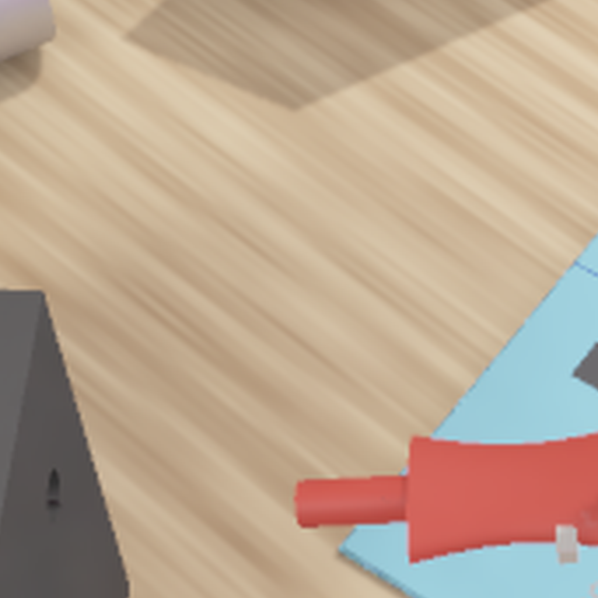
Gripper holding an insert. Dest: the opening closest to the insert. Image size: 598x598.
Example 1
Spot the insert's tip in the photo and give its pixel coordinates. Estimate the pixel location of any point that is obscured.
(299, 504)
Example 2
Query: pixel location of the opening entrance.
(53, 496)
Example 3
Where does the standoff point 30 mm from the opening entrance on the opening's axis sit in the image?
(395, 506)
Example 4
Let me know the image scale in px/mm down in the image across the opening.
11.4
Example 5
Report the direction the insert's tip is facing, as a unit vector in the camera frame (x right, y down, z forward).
[-0.99, 0.05, 0.11]
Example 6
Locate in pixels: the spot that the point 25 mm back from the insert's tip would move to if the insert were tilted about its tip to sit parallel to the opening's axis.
(580, 512)
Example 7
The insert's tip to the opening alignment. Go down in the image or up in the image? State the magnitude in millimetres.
0 mm
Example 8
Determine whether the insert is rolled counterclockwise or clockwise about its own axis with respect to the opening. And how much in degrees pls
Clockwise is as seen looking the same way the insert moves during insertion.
Can't tell exactly from this view: somewhere between 12° clockwise and 18° counterclockwise. I'd look again from closer, or from another side.
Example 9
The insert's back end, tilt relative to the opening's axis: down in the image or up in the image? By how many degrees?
Up, 5°
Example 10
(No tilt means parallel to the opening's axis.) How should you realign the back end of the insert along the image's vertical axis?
Tilt it down
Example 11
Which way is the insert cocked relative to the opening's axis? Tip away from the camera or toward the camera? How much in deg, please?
Away, 9°
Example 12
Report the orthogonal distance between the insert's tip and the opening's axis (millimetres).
0 mm
